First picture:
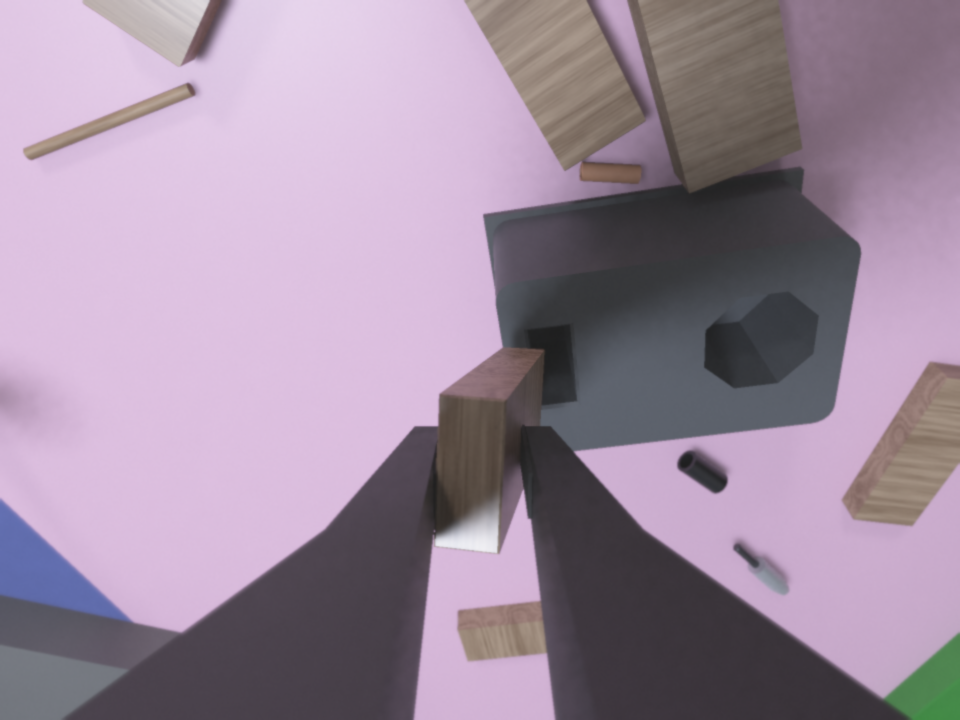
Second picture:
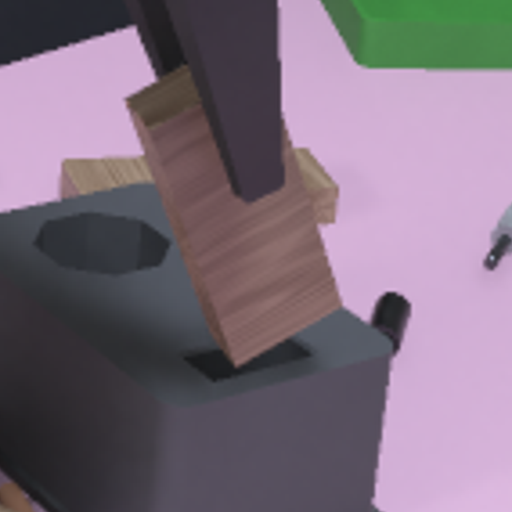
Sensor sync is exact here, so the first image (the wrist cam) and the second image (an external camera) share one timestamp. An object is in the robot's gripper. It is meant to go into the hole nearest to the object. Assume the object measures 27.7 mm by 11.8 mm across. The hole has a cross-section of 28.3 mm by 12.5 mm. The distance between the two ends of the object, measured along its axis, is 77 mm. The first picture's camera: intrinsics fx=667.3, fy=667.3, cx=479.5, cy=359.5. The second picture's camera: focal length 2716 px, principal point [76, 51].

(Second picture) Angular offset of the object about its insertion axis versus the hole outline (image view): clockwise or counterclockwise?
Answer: clockwise

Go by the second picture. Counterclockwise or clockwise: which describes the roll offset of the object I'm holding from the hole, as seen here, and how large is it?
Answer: Clockwise, 9°.

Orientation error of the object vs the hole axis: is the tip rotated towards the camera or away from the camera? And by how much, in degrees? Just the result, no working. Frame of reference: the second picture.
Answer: 23 deg away

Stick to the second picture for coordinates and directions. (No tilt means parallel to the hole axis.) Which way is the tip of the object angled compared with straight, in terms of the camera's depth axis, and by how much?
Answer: Away from the camera, 23°

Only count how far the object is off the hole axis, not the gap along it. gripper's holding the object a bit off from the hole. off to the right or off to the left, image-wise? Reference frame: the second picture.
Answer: to the right

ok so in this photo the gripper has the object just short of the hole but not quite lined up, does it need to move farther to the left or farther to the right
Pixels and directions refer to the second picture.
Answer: farther to the left

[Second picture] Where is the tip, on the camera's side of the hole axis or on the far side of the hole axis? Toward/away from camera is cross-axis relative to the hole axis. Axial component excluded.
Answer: camera's side

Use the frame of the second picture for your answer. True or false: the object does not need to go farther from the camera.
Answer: False

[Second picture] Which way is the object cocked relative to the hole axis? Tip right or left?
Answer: right
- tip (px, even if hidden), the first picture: [521, 396]
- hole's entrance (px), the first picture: [553, 368]
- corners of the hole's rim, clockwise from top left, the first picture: [527, 331], [570, 326], [577, 403], [537, 408]
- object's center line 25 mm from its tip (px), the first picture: [509, 414]
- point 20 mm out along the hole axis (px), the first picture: [560, 409]
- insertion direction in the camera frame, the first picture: [0.00, -0.55, 0.83]
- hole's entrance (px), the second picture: [249, 353]
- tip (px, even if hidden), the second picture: [277, 321]
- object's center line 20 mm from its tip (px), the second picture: [257, 262]
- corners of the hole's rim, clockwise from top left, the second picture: [182, 354], [282, 328], [315, 352], [214, 379]
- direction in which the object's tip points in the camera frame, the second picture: [0.27, 0.70, 0.66]
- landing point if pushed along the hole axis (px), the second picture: [271, 375]
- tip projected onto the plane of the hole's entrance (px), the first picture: [518, 369]
